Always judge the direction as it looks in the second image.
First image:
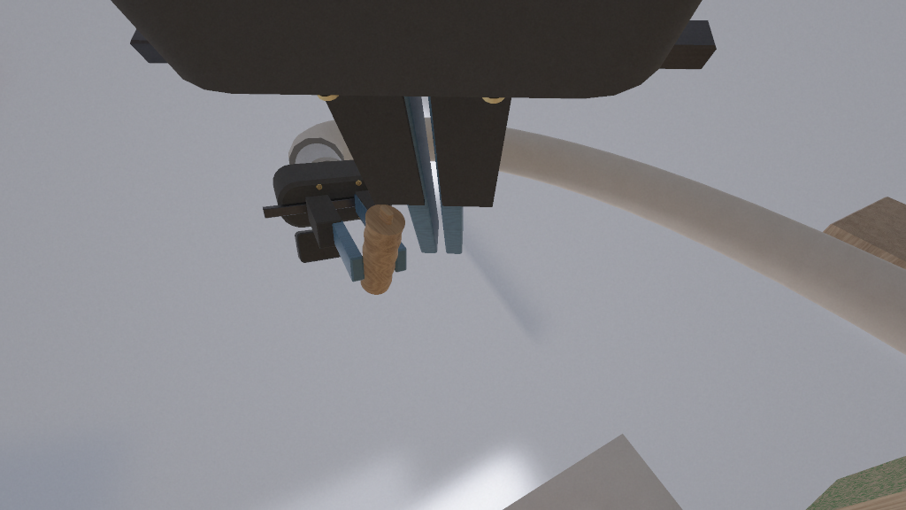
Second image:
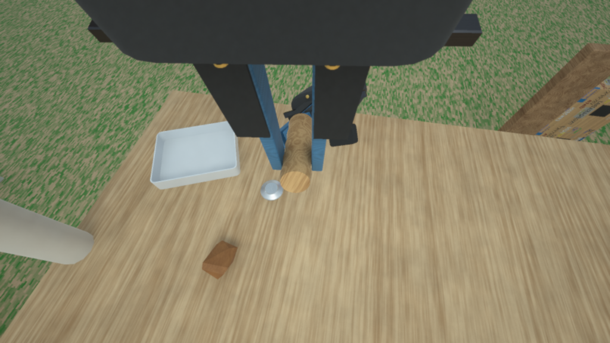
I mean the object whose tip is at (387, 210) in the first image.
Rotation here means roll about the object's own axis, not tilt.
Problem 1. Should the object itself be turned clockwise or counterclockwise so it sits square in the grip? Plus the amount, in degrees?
Counterclockwise, 22°
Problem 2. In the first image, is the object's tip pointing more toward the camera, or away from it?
Toward
